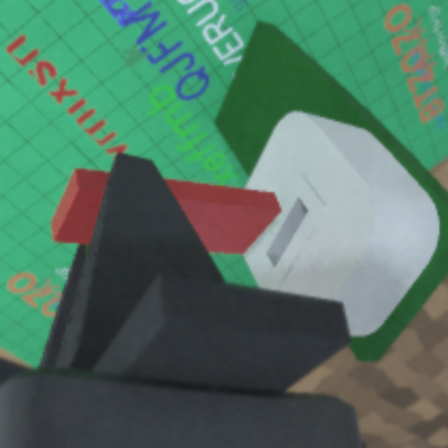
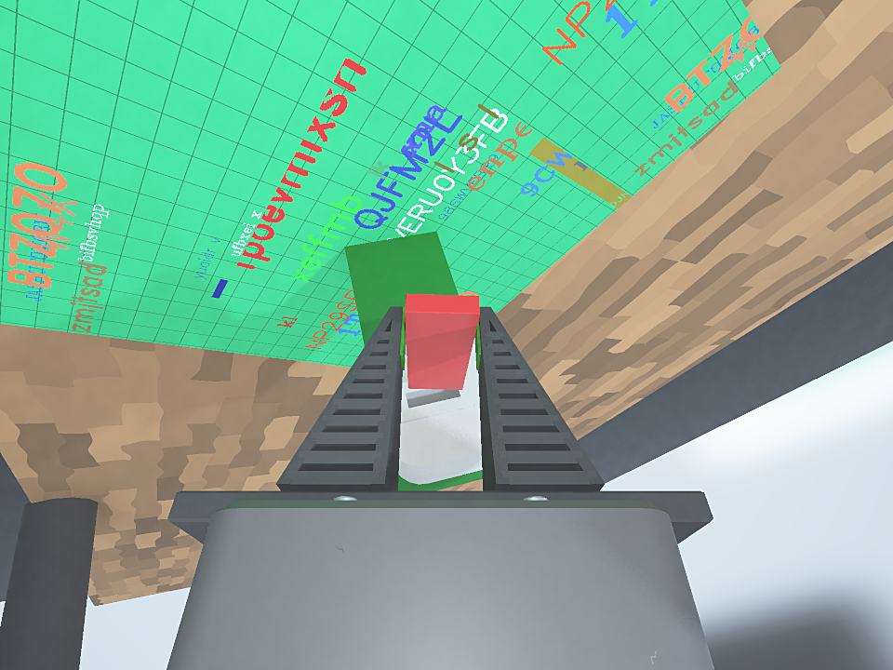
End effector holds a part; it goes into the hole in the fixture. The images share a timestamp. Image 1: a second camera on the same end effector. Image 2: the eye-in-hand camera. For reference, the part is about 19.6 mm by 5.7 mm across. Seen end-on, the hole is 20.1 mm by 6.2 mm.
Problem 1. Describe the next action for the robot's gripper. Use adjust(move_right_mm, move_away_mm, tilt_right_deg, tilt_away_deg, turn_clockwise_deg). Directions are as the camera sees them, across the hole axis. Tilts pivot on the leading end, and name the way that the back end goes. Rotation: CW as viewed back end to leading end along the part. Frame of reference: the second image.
adjust(-0.7, -0.9, -1, 3, -15)
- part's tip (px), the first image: (259, 224)
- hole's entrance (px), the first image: (286, 232)
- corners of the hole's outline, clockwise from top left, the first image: (298, 196), (308, 210), (274, 268), (266, 253)
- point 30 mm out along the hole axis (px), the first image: (187, 219)
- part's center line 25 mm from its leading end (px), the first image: (174, 216)
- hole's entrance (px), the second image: (433, 395)
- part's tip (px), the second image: (435, 382)
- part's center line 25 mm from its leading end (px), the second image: (438, 351)
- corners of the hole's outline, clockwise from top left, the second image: (405, 393), (456, 382), (460, 396), (408, 408)
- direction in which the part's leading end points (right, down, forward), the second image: [-0.05, 0.47, 0.88]
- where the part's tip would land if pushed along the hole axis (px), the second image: (434, 392)
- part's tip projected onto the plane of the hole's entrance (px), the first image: (287, 228)

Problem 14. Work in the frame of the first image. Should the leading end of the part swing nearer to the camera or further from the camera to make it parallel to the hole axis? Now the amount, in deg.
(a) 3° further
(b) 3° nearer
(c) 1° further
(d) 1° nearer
b

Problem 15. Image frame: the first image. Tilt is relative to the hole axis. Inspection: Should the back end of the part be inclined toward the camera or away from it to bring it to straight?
The back end should be inclined 3° away from the camera.
